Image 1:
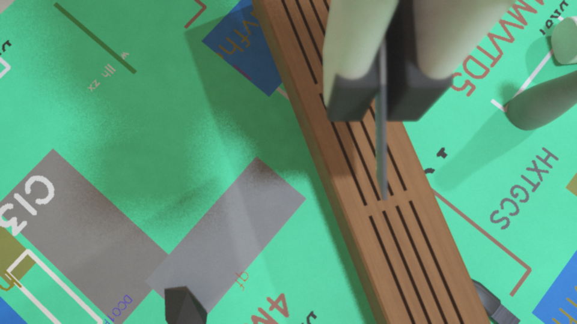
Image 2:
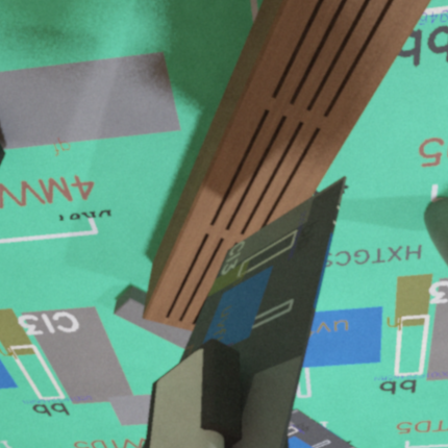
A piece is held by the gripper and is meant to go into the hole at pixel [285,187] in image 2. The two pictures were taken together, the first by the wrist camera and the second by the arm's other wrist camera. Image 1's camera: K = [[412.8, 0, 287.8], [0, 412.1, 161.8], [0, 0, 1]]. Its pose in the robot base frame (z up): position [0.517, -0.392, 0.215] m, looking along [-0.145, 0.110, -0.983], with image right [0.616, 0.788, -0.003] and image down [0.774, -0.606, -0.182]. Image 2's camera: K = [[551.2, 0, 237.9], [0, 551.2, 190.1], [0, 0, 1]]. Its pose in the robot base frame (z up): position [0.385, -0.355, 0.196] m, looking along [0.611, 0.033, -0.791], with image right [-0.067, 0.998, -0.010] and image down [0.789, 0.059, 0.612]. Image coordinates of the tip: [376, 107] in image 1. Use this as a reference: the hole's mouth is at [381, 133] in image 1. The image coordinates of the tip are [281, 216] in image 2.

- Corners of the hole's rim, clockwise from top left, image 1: [357, 81], [360, 80], [406, 188], [403, 189]
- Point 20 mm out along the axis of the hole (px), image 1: [392, 121]
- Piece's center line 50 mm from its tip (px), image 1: [378, 86]
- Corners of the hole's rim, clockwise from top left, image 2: [315, 129], [319, 130], [259, 238], [255, 236]
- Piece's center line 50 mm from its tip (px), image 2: [237, 342]
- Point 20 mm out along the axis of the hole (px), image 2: [288, 223]
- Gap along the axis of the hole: 25.8 mm
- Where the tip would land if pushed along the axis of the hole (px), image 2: [278, 169]
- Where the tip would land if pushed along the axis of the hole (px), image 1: [364, 125]
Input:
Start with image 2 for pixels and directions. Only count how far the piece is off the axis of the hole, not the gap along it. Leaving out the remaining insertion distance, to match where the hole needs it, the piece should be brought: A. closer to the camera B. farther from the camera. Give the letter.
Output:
B
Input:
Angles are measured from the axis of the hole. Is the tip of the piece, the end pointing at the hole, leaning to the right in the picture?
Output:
Yes
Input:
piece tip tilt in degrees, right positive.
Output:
16
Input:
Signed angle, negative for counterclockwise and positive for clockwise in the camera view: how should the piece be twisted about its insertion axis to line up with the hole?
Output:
-20°
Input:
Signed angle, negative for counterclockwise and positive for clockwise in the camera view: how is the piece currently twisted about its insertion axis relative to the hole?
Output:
20°
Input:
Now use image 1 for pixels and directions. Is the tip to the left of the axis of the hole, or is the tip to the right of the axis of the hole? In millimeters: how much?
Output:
Left, 7.6 mm
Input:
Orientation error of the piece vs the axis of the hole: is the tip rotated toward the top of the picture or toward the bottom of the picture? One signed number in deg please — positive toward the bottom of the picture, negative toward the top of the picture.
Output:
-11
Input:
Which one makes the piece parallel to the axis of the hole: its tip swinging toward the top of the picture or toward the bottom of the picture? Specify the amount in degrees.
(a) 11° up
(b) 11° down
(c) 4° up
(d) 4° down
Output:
b
